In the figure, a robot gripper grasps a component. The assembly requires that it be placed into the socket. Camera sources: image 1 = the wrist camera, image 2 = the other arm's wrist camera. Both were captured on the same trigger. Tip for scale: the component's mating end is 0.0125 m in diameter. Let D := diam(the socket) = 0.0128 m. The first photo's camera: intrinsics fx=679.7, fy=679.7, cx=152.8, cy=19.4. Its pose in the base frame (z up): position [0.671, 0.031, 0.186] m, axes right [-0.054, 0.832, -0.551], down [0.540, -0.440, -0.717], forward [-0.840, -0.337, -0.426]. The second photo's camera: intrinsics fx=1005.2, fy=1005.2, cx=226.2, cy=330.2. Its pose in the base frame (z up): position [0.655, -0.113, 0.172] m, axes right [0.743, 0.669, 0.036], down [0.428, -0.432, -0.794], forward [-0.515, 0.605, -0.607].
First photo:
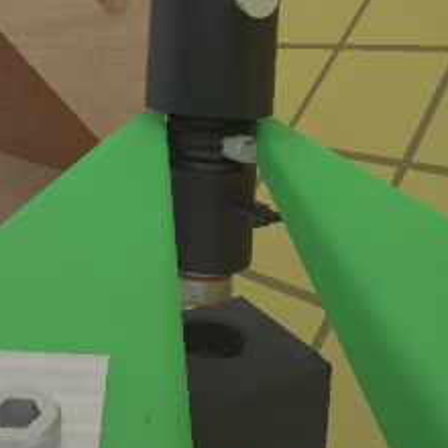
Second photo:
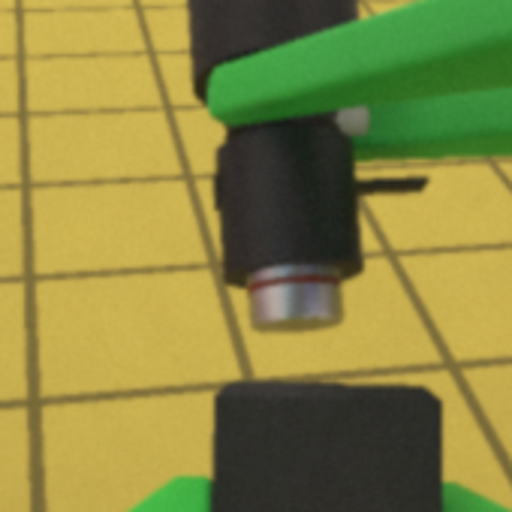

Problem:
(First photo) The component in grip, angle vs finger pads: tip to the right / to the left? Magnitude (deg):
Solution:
left, 1 deg

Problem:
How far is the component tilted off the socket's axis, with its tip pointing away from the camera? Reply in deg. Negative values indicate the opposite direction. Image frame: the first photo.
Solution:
-6

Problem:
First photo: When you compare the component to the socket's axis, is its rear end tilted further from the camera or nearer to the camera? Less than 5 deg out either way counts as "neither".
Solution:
further
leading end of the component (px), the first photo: (198, 293)
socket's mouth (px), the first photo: (210, 336)
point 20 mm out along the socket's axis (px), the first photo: (216, 231)
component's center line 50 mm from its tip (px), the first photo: (213, 20)
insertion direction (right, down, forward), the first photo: [-0.05, 0.99, 0.09]
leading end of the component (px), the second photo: (297, 325)
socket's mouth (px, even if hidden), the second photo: (305, 389)
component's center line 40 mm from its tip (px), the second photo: (275, 40)
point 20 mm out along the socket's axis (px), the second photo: (307, 240)
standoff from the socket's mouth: 8.2 mm
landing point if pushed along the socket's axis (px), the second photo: (296, 388)
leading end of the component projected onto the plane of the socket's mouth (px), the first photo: (195, 335)
